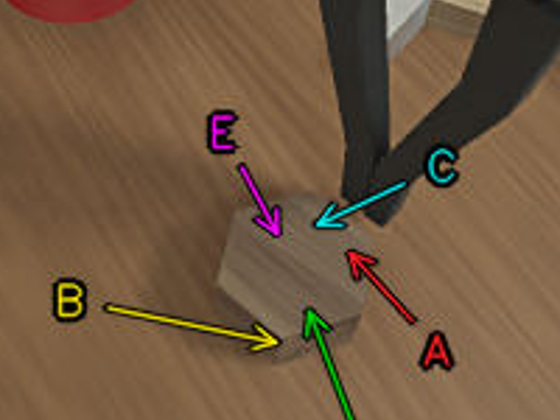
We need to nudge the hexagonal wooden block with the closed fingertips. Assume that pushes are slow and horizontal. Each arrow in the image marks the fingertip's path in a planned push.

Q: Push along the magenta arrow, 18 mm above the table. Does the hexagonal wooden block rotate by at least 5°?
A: No.

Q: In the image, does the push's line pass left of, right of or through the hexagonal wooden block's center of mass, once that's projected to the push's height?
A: Through it

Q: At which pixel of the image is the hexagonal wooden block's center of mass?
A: [294, 278]

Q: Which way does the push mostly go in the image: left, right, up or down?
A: down
